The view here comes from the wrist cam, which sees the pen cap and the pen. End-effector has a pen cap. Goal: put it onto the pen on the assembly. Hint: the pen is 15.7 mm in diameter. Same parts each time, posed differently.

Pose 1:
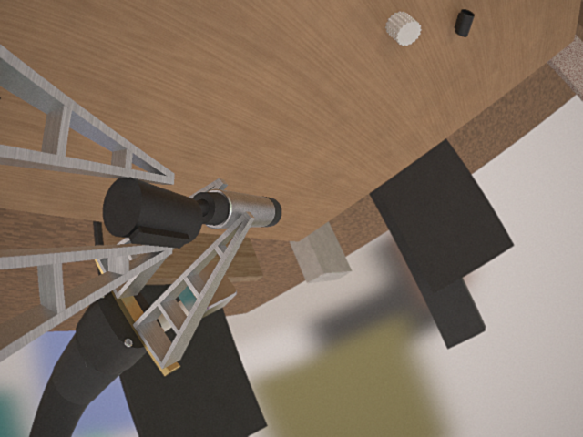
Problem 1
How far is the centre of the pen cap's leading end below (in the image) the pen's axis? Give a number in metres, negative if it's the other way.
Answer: 0.0054

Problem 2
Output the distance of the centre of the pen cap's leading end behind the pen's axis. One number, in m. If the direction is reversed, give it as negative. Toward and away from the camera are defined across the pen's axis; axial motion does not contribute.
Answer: -0.0046

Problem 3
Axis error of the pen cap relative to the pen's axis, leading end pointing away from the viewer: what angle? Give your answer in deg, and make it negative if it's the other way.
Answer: 3
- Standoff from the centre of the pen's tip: 0.0117 m

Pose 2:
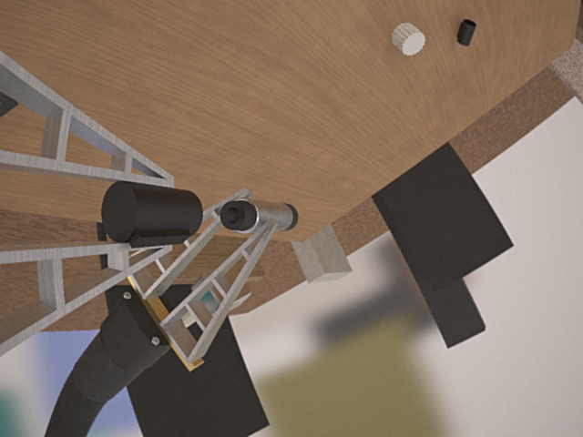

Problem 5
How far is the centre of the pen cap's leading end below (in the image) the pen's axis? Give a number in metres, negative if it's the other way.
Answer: 0.0000

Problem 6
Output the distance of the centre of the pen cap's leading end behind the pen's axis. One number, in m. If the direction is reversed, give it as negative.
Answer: 0.0000

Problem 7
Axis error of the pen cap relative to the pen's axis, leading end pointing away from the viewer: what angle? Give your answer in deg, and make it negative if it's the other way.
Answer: 0
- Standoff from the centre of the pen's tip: 0.0296 m

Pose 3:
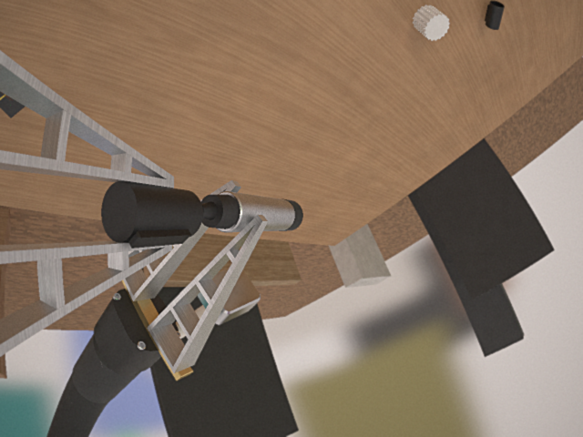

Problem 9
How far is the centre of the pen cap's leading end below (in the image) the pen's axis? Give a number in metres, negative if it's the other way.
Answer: 0.0018

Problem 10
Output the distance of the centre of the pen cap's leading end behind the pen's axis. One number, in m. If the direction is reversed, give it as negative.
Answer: -0.0012

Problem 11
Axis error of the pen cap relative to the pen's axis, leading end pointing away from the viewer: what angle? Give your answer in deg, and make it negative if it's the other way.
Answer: 8
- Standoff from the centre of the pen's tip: 0.0097 m
